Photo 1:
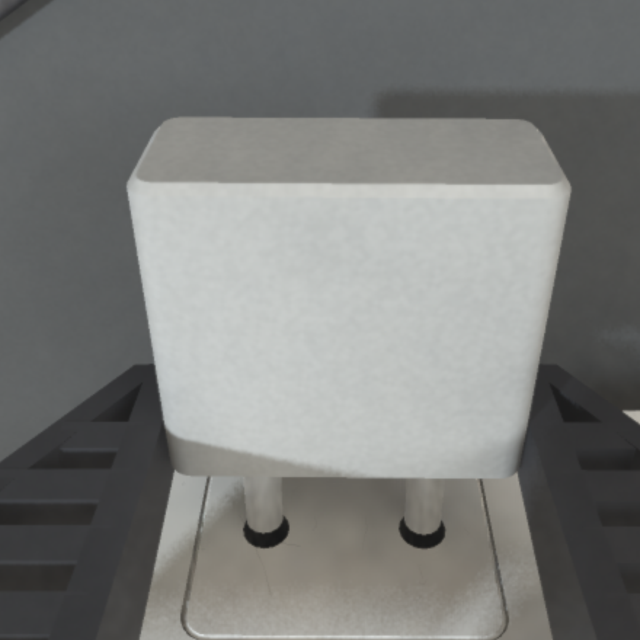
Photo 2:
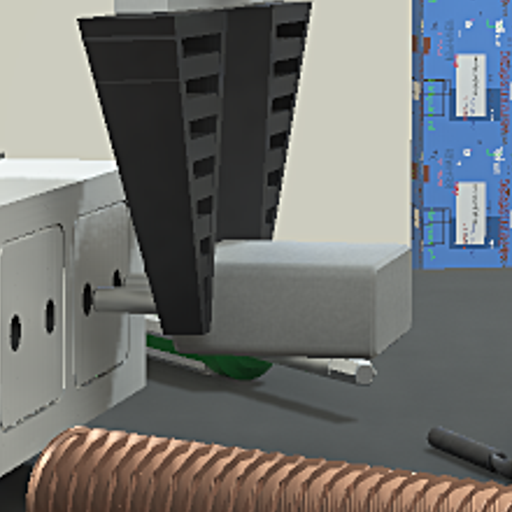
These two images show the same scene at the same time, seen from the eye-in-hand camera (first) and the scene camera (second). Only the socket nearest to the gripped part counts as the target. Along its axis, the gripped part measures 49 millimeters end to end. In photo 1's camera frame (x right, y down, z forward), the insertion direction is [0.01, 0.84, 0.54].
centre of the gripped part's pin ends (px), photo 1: (343, 521)
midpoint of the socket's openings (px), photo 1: (344, 528)
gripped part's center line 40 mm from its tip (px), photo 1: (347, 236)
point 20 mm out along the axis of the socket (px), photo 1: (343, 407)
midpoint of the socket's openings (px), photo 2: (102, 292)
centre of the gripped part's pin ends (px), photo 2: (110, 292)
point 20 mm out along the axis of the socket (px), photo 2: (217, 295)
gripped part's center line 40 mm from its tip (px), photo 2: (342, 298)
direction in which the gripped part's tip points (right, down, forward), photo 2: [-0.98, -0.01, 0.21]
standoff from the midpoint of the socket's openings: 1.4 mm
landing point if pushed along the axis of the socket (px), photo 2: (102, 292)
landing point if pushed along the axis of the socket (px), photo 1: (343, 528)
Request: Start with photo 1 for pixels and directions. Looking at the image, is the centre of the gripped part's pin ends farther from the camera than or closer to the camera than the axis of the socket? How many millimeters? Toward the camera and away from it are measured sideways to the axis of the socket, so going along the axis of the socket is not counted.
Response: 0.0 mm
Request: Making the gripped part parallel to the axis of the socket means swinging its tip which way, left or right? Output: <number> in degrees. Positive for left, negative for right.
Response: -0.6
